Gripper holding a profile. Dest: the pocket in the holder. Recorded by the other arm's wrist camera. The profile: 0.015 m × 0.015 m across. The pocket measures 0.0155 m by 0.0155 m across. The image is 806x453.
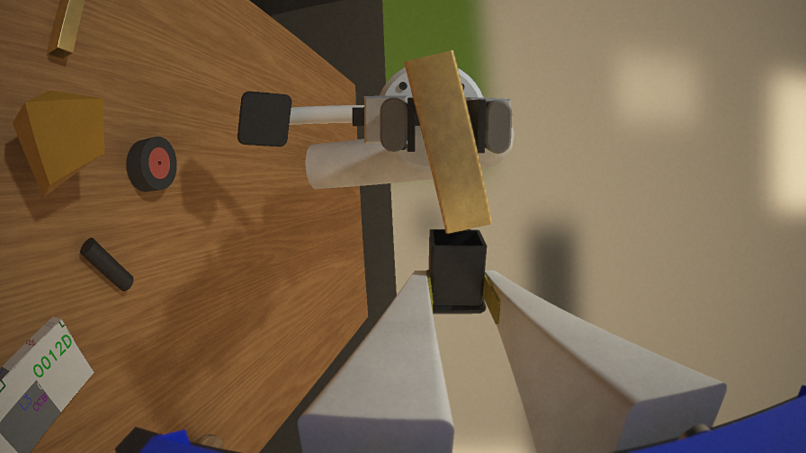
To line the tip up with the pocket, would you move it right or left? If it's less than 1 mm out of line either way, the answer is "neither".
left
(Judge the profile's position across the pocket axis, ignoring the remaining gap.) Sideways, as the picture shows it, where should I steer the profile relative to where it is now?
Further left
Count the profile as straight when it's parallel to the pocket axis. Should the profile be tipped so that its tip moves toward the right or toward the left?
Its tip should move toward the left.
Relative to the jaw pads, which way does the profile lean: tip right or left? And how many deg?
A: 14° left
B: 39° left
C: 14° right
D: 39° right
C
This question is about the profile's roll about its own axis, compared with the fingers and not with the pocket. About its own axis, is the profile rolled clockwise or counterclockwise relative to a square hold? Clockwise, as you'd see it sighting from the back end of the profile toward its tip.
clockwise
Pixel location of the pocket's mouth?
(456, 237)
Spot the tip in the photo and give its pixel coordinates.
(467, 221)
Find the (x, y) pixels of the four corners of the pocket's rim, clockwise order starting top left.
(432, 230), (476, 230), (483, 245), (434, 245)
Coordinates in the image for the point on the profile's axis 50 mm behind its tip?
(432, 71)
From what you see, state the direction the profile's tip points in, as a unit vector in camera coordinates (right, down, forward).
[0.24, 0.93, 0.29]
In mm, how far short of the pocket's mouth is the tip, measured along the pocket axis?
5.6 mm
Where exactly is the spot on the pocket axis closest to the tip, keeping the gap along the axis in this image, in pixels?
(457, 221)
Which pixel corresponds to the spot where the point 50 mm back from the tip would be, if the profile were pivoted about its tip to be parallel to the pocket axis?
(472, 67)
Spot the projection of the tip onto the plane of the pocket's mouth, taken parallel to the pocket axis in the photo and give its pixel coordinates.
(466, 237)
